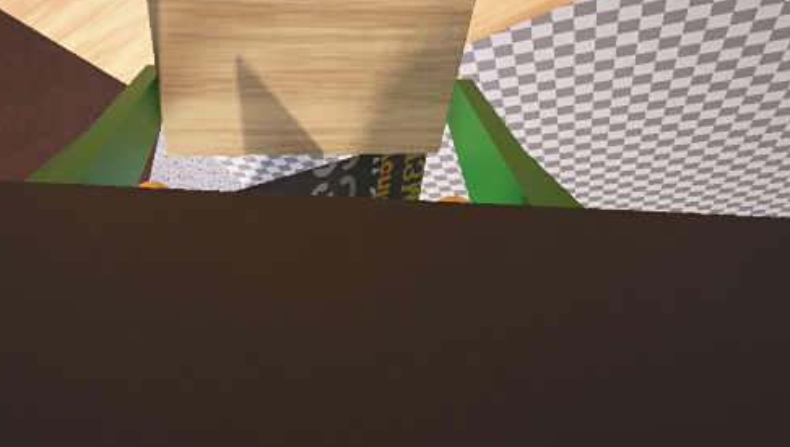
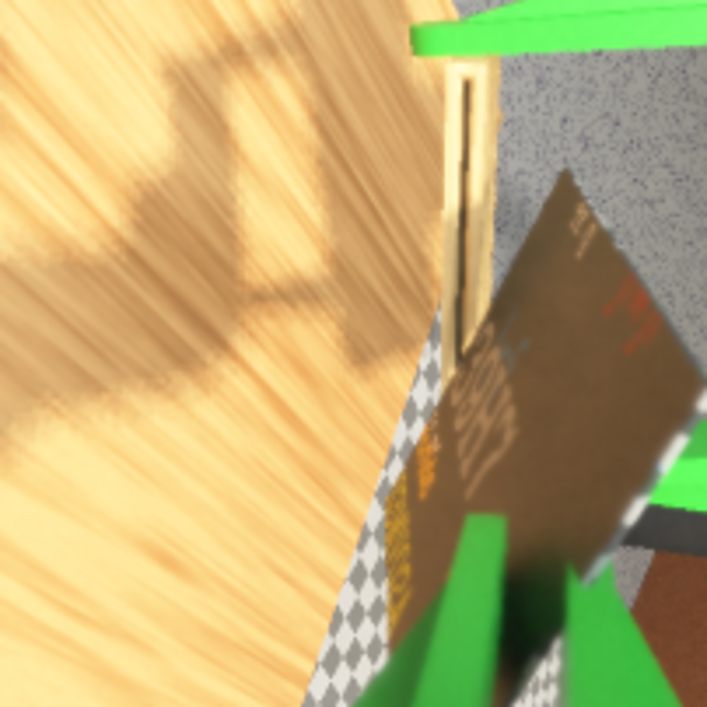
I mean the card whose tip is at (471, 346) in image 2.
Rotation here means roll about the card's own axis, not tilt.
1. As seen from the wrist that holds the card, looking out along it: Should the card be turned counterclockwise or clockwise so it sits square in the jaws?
counterclockwise
